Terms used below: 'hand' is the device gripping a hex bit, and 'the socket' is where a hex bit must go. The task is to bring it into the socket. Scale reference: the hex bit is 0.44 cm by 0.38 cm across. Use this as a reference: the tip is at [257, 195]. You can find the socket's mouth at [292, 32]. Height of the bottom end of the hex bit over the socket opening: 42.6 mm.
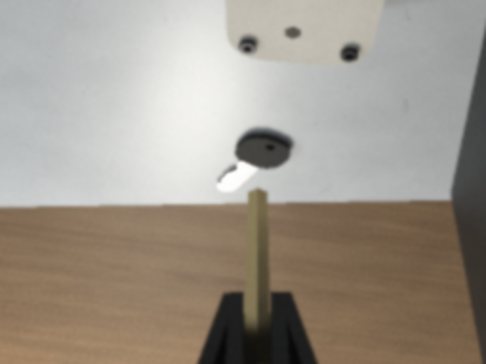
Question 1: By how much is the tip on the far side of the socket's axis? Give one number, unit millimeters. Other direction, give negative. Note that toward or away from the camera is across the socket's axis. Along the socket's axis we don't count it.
3

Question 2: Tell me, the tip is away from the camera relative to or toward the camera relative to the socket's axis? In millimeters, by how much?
Away, 3 mm

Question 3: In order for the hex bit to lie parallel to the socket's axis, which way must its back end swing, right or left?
Left

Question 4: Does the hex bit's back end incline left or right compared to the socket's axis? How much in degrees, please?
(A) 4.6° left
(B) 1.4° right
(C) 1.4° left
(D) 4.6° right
D

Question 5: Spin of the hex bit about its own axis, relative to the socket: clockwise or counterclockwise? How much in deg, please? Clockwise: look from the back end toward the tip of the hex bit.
Can't tell exactly from this view: somewhere between 13.0° clockwise and 23.0° counterclockwise. I'd look again from closer, or from another side.

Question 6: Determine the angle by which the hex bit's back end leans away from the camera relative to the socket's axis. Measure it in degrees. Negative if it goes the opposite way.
-18.9

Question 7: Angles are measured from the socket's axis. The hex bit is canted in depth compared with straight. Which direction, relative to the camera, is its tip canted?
Away from the camera

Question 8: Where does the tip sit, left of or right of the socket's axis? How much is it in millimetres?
Left, 5 mm
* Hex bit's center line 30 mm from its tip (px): [257, 348]
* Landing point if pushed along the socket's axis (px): [273, 39]
